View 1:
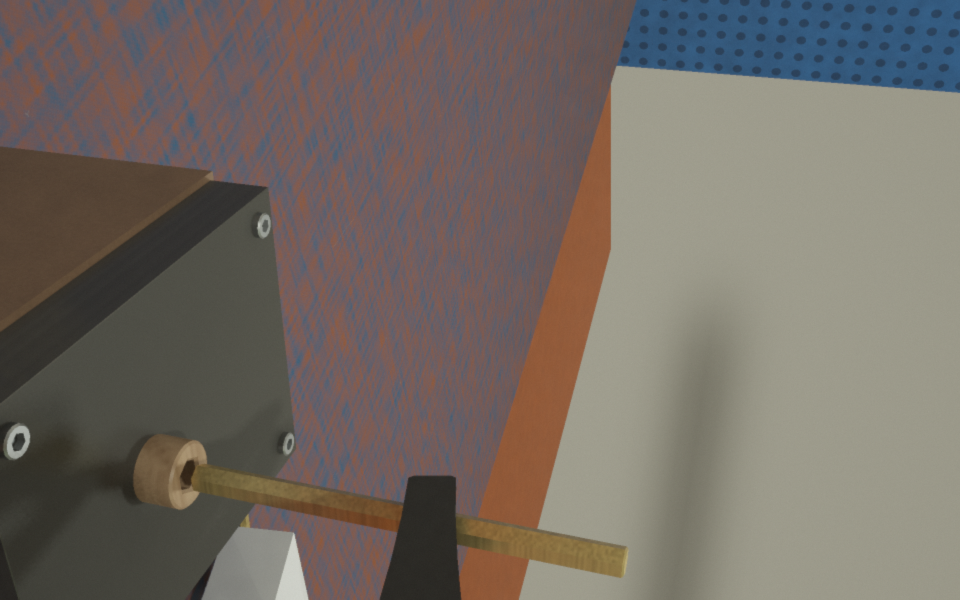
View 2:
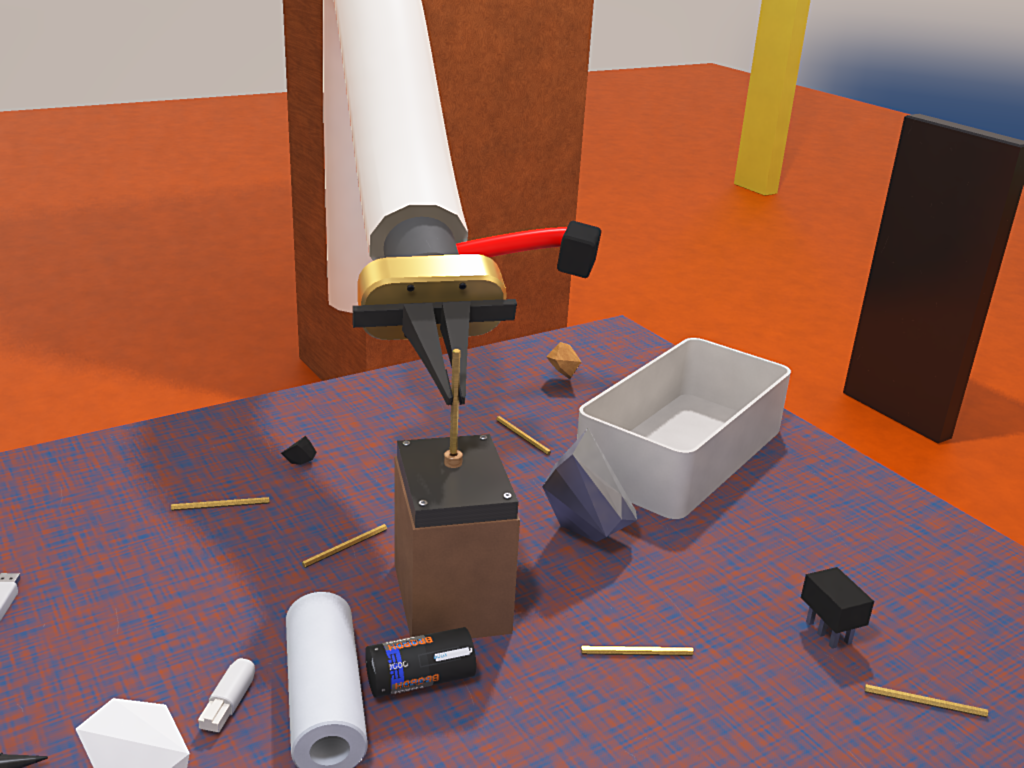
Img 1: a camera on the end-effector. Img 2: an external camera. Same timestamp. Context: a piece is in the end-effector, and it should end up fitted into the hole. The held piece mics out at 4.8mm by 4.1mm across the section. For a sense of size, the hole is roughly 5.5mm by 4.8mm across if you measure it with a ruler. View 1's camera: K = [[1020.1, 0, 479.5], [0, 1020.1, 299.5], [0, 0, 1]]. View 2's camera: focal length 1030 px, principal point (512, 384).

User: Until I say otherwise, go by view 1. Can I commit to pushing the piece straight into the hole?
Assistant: Yes. It's lined up and straight, so push it straight in.
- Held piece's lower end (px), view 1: (197, 476)
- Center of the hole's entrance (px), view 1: (190, 475)
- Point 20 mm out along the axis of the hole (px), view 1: (302, 497)
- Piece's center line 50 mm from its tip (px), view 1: (493, 536)
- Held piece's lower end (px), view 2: (453, 452)
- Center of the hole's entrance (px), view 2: (453, 453)
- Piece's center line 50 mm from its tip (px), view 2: (455, 380)
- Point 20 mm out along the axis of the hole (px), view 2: (454, 425)
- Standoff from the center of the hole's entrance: 0.0013 m
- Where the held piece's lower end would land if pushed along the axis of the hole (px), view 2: (453, 454)
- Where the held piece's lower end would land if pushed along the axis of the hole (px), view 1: (190, 475)
